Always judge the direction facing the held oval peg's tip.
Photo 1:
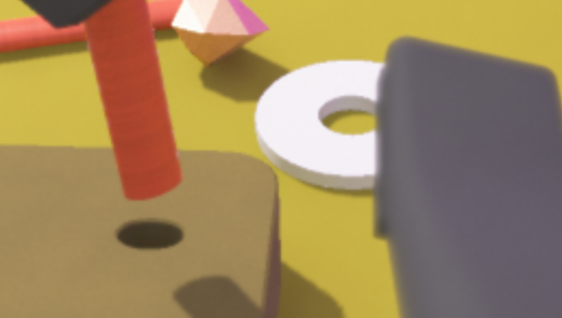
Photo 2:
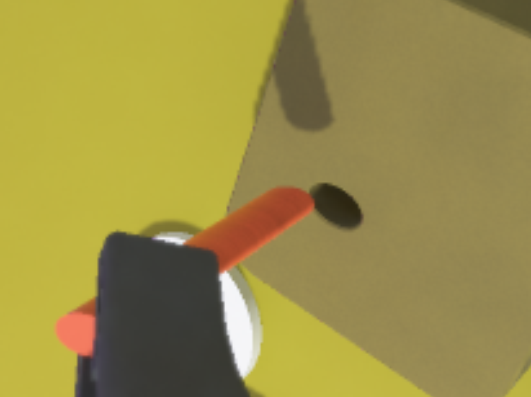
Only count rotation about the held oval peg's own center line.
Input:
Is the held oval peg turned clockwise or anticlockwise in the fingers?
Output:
clockwise
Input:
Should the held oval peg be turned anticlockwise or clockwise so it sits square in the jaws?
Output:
anticlockwise
